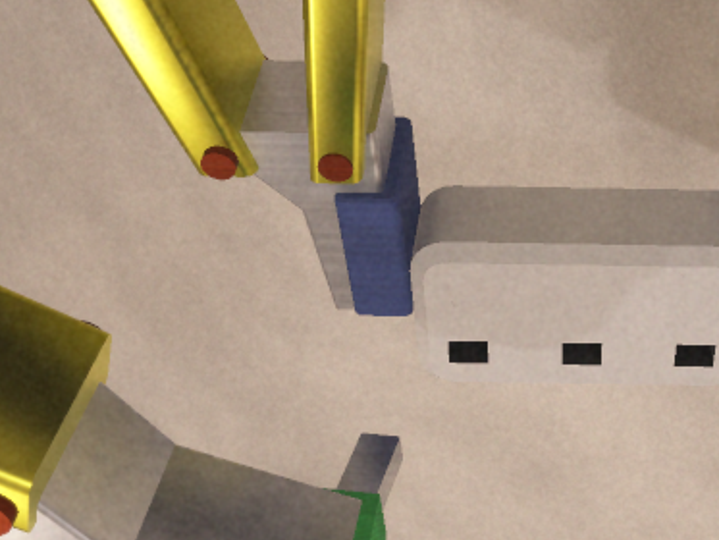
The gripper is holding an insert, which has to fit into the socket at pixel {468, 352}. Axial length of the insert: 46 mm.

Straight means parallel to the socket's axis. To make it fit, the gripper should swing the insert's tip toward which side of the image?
Left

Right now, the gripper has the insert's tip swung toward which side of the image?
Right

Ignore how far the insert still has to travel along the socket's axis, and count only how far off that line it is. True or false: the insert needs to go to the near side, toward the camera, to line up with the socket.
False

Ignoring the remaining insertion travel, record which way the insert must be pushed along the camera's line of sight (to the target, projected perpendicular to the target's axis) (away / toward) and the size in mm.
Away, 1.4 mm

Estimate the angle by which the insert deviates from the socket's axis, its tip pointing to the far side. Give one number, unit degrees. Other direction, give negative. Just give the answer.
3

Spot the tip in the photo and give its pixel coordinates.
[382, 444]

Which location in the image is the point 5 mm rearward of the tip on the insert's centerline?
[371, 471]

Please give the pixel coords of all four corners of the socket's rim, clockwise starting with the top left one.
[447, 341], [487, 341], [488, 363], [449, 362]

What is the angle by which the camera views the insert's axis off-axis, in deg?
48°

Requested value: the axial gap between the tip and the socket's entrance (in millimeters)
21.5 mm

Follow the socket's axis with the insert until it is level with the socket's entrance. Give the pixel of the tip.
[401, 336]

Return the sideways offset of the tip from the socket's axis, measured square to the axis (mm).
10.4 mm
